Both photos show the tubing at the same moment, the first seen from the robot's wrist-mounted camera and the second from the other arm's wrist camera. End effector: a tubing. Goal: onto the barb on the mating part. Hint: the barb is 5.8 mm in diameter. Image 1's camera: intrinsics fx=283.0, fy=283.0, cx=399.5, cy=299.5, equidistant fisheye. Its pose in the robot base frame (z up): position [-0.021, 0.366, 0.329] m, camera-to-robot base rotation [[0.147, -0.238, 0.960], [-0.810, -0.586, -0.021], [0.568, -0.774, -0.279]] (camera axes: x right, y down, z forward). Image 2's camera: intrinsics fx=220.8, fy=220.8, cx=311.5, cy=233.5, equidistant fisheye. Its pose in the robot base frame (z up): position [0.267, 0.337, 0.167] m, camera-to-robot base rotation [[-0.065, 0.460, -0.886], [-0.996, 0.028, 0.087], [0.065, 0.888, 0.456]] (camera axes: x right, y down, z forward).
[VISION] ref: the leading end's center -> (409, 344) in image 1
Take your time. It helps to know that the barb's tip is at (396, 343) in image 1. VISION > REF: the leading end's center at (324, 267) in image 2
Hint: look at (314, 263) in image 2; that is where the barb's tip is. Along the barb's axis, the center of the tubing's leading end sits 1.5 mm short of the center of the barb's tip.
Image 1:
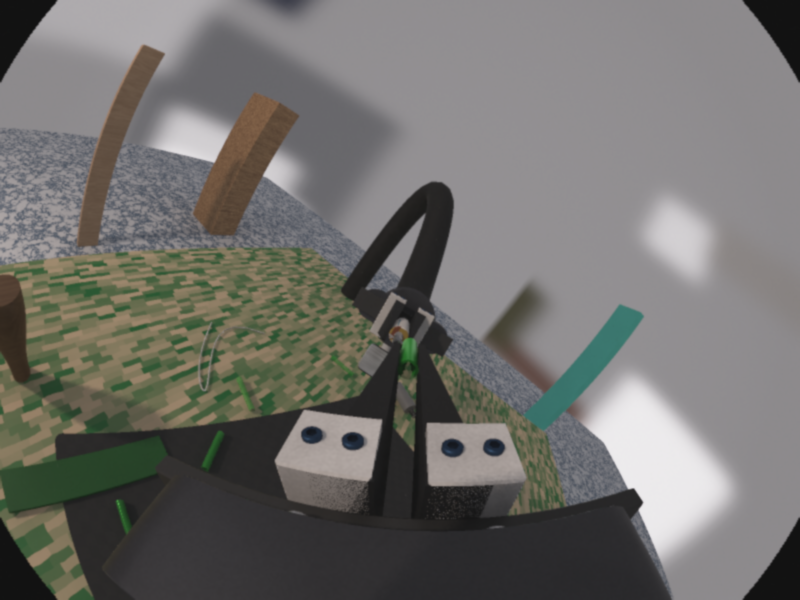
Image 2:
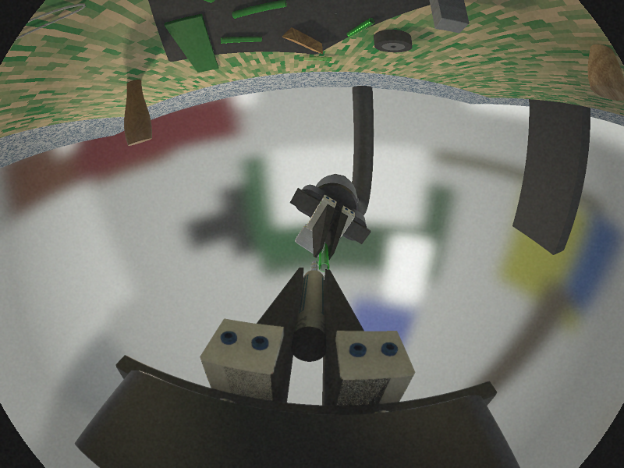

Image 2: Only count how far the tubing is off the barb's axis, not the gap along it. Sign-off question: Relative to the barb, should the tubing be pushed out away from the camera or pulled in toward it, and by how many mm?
In toward the camera, 3.9 mm
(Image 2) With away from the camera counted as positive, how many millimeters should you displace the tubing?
-3.9 mm
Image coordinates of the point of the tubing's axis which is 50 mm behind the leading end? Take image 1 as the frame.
(408, 368)
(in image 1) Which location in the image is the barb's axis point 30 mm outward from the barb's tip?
(392, 354)
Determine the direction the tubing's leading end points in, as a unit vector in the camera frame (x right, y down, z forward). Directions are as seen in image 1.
[0.05, -0.03, 1.00]
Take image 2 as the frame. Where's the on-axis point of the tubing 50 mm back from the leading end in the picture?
(323, 247)
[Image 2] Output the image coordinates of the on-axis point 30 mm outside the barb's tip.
(315, 250)
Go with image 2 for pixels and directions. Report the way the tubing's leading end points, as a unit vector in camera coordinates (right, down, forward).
[-0.04, 0.25, -0.97]
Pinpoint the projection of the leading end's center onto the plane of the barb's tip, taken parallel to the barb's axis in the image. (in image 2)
(324, 268)
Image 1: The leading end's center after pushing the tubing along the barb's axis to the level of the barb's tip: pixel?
(409, 344)
